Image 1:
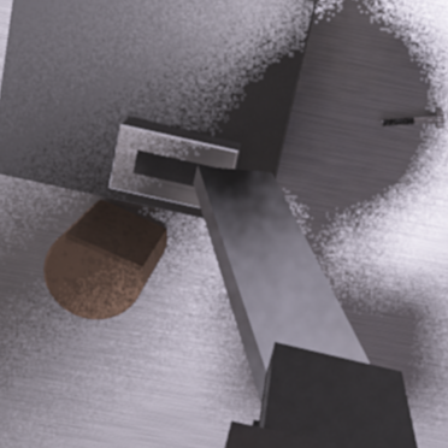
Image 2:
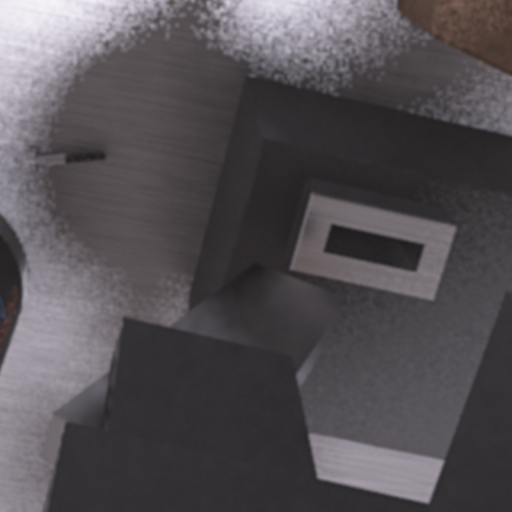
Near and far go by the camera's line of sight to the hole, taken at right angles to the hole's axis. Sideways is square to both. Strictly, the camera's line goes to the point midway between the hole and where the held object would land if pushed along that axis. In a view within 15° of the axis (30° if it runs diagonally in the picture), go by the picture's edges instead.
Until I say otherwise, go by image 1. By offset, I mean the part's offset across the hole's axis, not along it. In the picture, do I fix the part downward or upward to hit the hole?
Fix it downward in the picture.

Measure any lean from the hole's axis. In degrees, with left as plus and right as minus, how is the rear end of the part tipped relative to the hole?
-19°

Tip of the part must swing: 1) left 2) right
2

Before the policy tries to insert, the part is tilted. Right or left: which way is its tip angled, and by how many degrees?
Left, 19 degrees

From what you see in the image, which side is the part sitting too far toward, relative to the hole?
The right

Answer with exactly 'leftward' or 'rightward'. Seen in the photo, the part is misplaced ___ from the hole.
rightward

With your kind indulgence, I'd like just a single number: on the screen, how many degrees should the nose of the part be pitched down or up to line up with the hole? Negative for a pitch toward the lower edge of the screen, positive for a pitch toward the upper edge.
-15°
